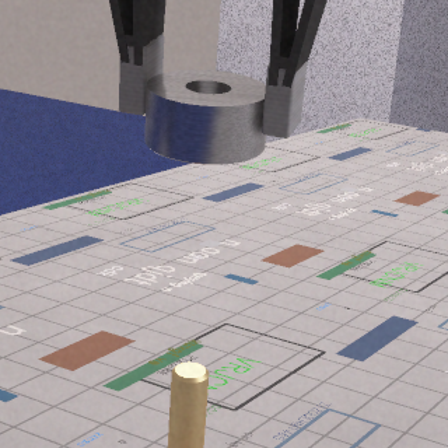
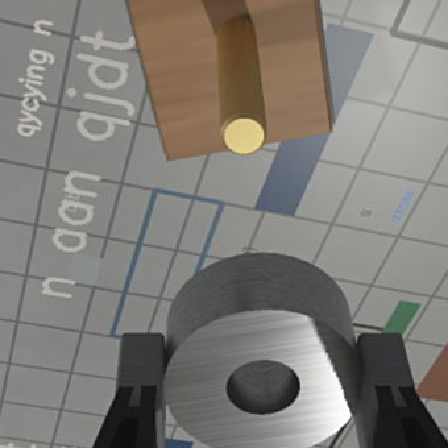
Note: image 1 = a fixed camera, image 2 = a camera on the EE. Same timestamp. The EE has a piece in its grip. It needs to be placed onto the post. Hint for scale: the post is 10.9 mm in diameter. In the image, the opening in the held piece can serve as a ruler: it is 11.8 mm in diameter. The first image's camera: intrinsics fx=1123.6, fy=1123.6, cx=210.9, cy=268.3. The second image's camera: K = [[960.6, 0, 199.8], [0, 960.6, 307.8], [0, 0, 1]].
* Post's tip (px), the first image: (190, 370)
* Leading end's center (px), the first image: (204, 143)
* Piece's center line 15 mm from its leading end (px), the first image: (208, 88)
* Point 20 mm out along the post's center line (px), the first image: (194, 309)
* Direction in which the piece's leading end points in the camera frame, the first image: [-0.06, 0.90, 0.44]
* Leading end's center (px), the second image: (258, 327)
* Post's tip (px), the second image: (244, 136)
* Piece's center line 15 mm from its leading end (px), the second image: (263, 387)
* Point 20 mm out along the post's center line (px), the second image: (247, 180)
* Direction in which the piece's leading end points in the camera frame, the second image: [0.00, -0.61, 0.79]
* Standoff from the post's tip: 69.2 mm
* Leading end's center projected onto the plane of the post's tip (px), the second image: (244, 135)
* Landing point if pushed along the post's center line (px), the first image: (190, 370)
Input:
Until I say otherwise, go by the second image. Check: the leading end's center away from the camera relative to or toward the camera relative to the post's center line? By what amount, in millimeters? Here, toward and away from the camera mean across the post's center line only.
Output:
Toward, 0.1 mm
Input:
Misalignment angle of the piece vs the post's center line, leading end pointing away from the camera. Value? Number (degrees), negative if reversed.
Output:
0
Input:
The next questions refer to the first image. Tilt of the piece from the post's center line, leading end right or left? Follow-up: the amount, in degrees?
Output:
0°
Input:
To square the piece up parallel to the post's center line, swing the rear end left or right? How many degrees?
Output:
0°
